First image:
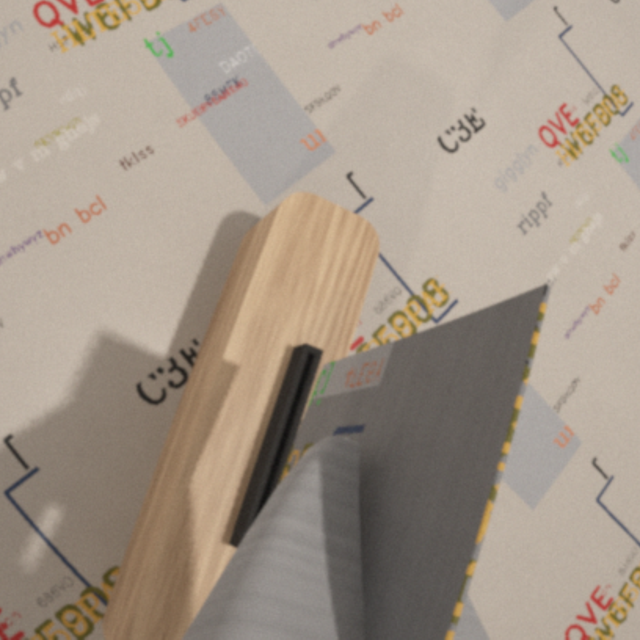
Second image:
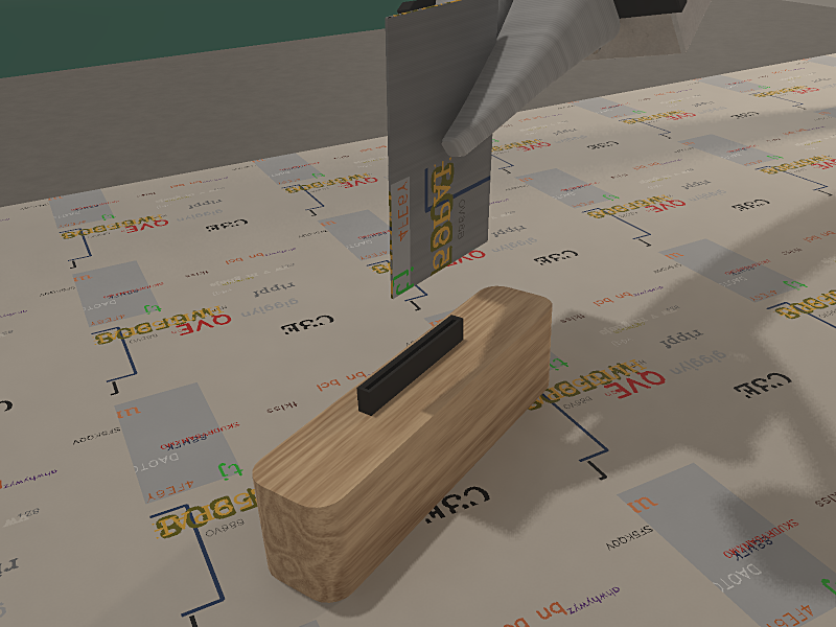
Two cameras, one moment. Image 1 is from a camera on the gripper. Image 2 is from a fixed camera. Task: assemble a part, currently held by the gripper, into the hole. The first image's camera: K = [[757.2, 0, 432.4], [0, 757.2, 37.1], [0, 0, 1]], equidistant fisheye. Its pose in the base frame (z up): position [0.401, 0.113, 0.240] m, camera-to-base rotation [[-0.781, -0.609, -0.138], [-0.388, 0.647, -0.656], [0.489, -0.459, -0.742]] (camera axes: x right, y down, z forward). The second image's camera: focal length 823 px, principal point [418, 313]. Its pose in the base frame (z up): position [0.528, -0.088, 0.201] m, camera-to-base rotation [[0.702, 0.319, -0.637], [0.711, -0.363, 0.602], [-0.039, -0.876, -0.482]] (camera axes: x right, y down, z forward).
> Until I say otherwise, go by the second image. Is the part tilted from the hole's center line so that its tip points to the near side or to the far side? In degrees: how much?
Far side, 2°
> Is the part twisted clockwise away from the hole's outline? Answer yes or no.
Yes
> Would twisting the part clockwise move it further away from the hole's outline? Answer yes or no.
Yes
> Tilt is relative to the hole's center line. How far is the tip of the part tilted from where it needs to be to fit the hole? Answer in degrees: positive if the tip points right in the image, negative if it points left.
-2°
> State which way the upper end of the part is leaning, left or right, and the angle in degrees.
Right, 2 degrees
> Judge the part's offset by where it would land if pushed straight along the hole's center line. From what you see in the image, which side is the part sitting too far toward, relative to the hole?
The right
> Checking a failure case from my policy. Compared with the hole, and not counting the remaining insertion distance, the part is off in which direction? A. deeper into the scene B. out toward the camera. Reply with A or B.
A
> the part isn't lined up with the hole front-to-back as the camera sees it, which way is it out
back, away from the camera
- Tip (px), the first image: [283, 474]
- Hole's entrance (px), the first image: [281, 448]
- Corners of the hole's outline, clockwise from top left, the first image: [309, 353], [315, 356], [254, 544], [247, 542]
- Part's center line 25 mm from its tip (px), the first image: [321, 478]
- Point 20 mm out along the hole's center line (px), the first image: [309, 449]
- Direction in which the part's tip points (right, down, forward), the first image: [-0.45, 0.48, 0.75]
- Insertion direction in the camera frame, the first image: [-0.49, 0.46, 0.74]
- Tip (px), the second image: [442, 268]
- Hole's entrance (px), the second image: [413, 350]
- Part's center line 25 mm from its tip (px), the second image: [443, 200]
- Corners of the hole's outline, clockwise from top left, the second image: [365, 385], [451, 318], [455, 319], [369, 387]
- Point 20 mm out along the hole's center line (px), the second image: [410, 301]
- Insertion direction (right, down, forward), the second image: [0.04, 0.88, 0.48]
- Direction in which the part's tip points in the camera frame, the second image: [0.00, 0.86, 0.51]
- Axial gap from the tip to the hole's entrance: 30.8 mm
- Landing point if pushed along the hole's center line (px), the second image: [444, 345]
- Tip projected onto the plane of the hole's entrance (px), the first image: [244, 468]
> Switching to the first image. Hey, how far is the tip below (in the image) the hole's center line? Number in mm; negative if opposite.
6.4
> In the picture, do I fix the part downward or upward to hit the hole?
Fix it upward in the picture.
